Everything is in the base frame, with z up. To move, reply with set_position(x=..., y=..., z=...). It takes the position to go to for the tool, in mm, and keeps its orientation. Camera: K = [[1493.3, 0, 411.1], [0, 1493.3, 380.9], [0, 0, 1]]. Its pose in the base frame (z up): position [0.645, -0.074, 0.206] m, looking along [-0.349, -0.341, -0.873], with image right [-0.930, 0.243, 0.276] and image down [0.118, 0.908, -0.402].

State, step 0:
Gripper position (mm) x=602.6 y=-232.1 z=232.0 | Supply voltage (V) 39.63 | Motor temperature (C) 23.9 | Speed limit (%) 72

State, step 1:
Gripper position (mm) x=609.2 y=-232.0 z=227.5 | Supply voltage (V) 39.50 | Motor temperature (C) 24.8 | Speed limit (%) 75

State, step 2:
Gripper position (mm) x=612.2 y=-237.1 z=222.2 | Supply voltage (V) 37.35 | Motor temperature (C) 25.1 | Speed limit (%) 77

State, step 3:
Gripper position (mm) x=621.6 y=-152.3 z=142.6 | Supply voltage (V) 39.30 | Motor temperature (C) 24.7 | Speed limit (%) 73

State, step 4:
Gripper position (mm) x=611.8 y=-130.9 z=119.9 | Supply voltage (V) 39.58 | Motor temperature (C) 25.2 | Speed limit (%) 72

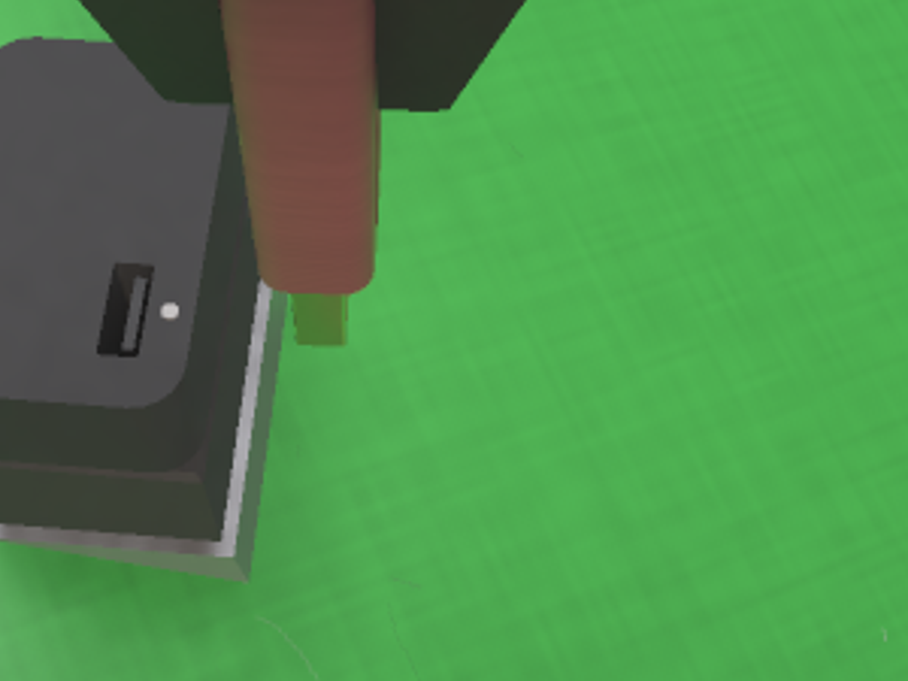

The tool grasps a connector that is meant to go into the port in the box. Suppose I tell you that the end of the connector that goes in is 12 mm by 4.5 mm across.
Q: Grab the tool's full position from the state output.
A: x=611.8 y=-130.9 z=119.9
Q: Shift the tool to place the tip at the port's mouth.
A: set_position(x=622.5, y=-149.8, z=80.3)
